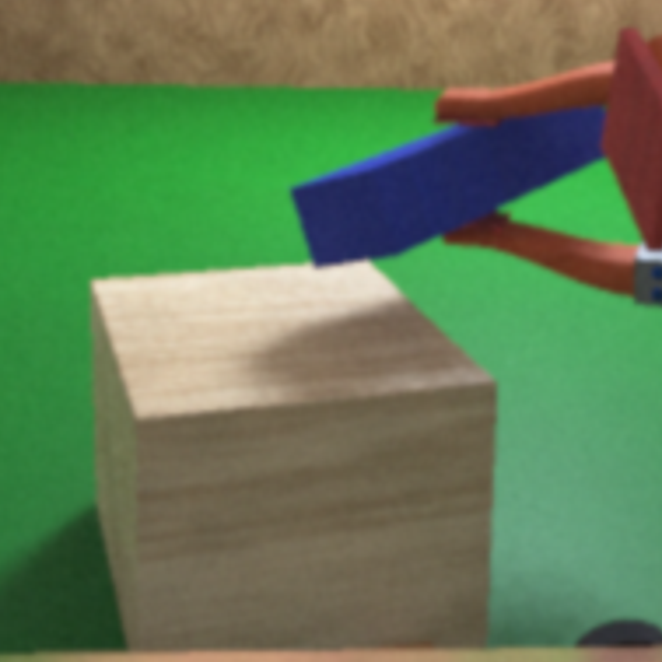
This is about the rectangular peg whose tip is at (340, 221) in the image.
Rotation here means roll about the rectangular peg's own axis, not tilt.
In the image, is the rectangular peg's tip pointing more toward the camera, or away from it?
Toward
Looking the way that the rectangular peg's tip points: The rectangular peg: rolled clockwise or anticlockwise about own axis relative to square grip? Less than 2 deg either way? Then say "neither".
Clockwise
